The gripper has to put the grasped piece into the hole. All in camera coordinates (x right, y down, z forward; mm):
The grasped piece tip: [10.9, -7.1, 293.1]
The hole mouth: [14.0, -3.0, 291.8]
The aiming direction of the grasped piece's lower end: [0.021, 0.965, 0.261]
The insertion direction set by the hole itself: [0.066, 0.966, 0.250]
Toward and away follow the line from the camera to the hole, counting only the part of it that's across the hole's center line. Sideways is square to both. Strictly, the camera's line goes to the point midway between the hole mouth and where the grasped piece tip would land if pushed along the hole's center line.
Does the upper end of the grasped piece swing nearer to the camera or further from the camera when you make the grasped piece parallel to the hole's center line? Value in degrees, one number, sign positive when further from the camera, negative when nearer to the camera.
1
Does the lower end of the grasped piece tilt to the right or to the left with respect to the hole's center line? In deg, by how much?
3° left
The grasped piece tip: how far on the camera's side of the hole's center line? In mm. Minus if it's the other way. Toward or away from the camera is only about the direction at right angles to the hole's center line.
-2
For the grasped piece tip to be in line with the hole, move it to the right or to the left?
right
